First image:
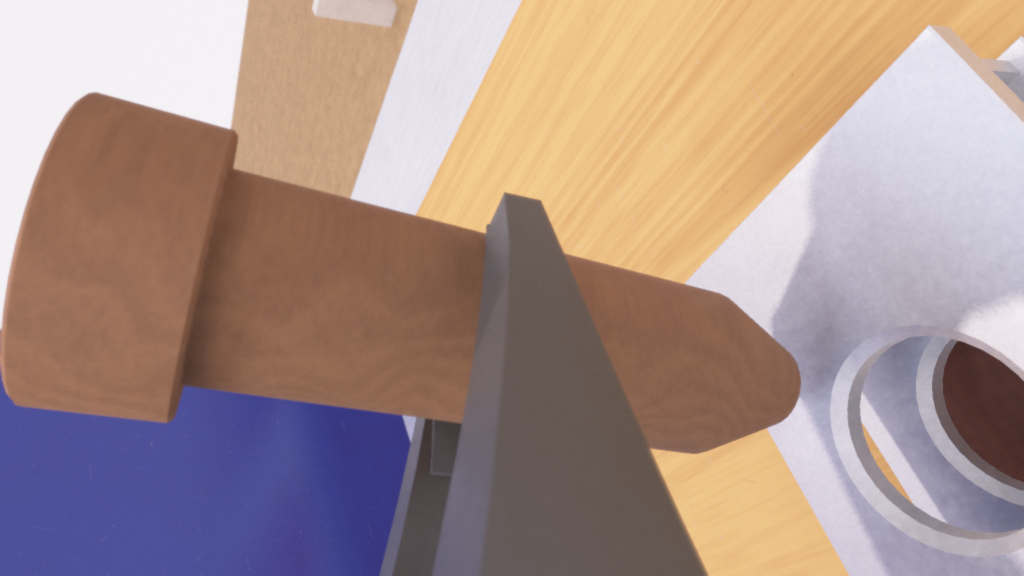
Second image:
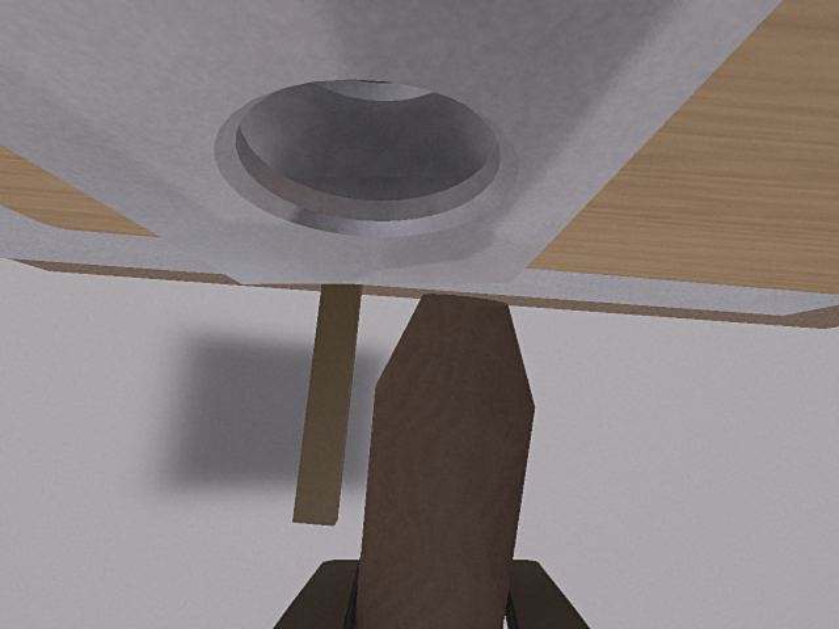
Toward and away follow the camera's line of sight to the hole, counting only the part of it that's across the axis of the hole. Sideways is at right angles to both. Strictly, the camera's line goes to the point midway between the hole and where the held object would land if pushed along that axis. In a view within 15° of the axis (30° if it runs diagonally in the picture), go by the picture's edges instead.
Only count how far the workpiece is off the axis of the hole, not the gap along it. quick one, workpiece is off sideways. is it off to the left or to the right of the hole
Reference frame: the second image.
to the right
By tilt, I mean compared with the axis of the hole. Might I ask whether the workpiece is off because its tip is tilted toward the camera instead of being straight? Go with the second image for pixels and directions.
Yes
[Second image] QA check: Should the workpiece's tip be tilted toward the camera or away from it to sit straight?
The tip should be tilted 18° away from the camera.
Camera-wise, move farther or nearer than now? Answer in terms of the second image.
Nearer
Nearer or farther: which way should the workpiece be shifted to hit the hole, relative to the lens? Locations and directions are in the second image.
Nearer
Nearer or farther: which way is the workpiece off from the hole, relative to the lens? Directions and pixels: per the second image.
Farther
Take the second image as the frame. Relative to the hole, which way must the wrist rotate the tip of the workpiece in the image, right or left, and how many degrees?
Left, 7 degrees
